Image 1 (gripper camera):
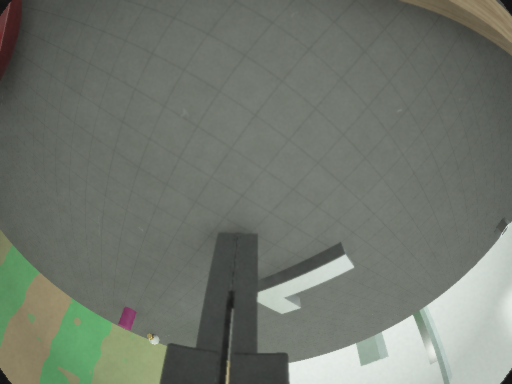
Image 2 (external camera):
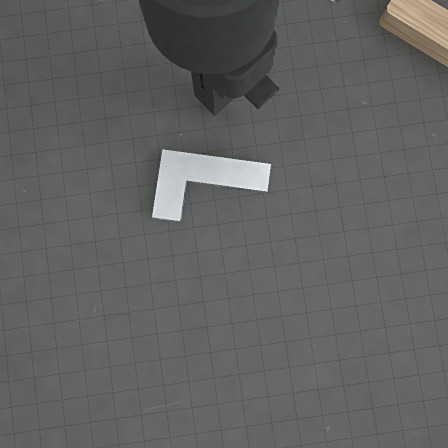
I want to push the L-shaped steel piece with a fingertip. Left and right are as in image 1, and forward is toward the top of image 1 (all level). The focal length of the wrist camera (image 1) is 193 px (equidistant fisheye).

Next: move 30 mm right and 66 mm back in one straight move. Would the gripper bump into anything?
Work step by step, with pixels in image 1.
Path of the gripper's tip: [238, 245] to [278, 295]
Height above the table: 7 mm to 7 mm
After 34 mm, a finger hits the L-shaped steel piece at [275, 286].
Answer: Yes

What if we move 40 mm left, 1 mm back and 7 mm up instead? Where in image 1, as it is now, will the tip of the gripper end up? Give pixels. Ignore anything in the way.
[175, 251]
